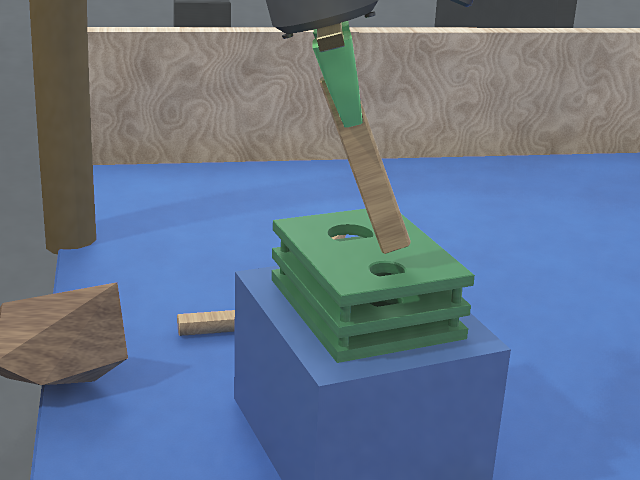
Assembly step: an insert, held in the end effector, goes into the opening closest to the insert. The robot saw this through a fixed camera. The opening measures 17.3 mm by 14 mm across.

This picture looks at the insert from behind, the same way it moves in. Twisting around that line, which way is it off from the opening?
Clockwise.

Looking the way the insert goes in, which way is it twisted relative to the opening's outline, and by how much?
Clockwise, 22.7°

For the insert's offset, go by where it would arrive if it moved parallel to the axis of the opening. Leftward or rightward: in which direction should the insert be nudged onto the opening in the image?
Leftward

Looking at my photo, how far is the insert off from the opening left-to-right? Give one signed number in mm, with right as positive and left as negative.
+3.4 mm

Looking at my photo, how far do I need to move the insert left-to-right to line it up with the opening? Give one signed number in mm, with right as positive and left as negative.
-3.4 mm

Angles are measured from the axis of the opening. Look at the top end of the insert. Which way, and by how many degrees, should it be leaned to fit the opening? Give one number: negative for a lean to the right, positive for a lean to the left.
-22.4°

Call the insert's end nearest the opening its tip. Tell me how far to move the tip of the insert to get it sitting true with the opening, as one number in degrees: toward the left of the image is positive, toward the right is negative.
22.4°

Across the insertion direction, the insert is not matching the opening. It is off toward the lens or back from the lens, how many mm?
Back from the lens, 4.9 mm.

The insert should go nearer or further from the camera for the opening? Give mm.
Nearer, 4.9 mm.
